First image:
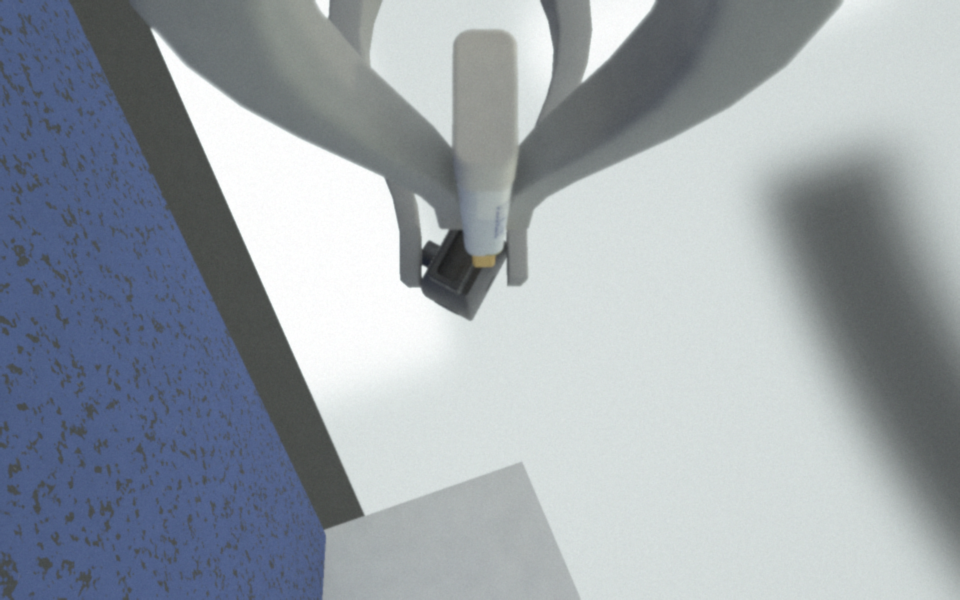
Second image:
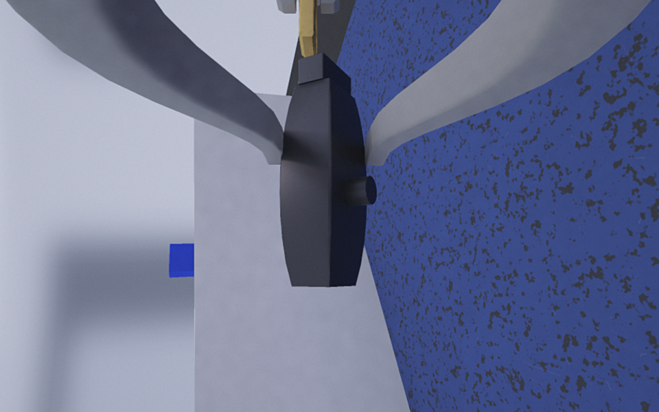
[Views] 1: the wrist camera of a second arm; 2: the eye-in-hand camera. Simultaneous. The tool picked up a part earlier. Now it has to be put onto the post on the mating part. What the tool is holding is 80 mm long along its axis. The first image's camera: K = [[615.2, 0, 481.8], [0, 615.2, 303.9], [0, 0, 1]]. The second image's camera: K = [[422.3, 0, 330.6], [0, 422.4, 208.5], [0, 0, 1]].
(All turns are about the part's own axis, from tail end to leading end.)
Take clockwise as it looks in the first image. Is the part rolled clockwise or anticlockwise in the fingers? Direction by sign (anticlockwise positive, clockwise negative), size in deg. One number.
-29
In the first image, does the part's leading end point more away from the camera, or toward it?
toward
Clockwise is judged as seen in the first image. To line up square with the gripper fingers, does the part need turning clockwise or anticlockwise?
anticlockwise
